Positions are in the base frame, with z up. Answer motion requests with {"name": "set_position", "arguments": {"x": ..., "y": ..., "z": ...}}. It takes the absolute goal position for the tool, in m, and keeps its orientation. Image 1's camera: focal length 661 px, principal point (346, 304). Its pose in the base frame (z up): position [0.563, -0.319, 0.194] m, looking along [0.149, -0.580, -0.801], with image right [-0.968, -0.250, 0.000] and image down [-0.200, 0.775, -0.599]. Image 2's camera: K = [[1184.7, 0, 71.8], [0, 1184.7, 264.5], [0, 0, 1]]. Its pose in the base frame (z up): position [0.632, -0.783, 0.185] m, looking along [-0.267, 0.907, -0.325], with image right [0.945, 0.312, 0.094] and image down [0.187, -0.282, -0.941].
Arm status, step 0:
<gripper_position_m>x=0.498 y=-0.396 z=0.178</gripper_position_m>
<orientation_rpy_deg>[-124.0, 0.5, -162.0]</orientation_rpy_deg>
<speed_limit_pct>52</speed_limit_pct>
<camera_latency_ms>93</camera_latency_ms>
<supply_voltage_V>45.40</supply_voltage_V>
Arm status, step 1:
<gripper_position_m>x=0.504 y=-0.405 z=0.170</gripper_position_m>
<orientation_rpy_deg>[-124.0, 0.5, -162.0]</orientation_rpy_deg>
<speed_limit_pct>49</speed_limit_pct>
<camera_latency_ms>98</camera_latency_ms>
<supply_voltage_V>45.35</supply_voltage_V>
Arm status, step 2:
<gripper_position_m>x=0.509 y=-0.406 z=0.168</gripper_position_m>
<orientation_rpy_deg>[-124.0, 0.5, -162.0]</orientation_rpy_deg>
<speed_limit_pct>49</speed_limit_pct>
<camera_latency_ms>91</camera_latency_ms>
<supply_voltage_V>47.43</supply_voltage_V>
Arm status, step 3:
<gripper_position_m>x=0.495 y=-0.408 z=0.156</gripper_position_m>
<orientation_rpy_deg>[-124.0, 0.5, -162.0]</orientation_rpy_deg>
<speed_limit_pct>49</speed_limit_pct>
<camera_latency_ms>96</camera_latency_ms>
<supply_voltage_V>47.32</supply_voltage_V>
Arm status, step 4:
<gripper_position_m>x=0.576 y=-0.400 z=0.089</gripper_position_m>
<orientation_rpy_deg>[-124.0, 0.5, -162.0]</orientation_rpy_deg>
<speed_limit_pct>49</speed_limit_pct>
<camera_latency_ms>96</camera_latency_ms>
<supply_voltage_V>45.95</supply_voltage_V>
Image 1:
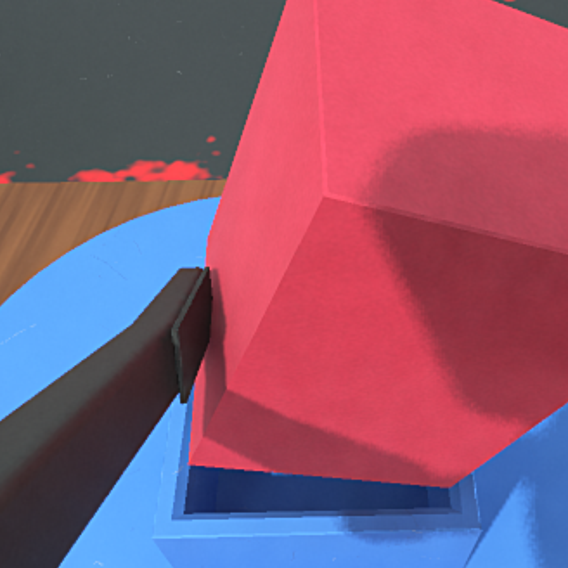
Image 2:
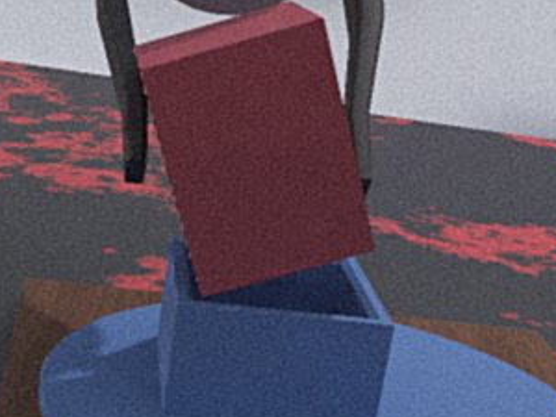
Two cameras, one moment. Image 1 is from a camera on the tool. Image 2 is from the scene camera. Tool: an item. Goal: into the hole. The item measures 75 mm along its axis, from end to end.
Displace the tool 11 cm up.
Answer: {"name": "set_position", "arguments": {"x": 0.576, "y": -0.400, "z": 0.199}}
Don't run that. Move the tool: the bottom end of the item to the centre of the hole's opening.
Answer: {"name": "set_position", "arguments": {"x": 0.577, "y": -0.398, "z": 0.078}}
